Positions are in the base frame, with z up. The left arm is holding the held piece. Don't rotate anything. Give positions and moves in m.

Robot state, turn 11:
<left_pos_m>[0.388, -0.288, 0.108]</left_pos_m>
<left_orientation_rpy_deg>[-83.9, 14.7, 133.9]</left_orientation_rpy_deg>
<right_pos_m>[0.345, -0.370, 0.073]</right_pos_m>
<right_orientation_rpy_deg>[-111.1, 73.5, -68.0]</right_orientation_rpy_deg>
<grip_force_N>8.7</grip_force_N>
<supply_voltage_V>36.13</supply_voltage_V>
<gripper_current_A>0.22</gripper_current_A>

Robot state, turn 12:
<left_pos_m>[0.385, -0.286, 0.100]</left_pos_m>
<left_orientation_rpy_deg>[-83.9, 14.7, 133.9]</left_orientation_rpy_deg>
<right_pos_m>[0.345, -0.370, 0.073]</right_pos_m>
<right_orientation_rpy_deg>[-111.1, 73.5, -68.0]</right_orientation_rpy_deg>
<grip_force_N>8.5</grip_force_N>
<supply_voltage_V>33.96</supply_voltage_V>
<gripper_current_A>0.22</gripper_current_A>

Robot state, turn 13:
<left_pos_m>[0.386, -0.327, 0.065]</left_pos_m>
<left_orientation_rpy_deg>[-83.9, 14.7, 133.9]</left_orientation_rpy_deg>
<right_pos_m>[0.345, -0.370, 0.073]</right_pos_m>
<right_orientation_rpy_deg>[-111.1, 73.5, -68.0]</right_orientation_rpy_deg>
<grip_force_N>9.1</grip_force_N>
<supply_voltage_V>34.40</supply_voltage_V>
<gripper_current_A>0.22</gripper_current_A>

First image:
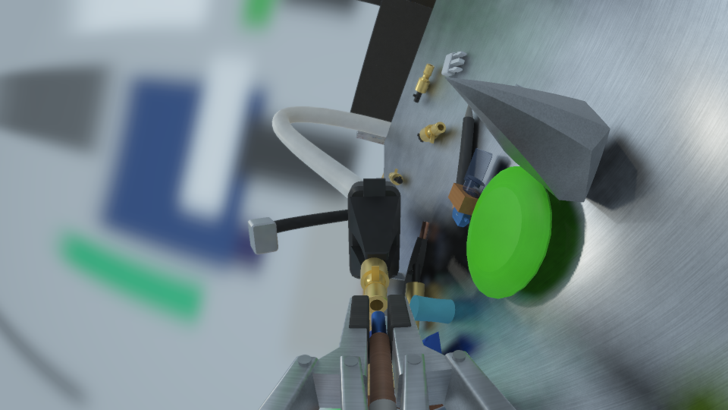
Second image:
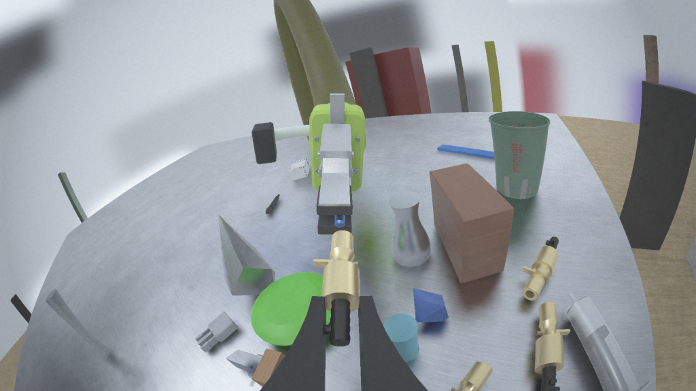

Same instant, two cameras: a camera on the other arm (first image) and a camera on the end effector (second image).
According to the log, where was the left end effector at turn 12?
[0.385, -0.286, 0.100]
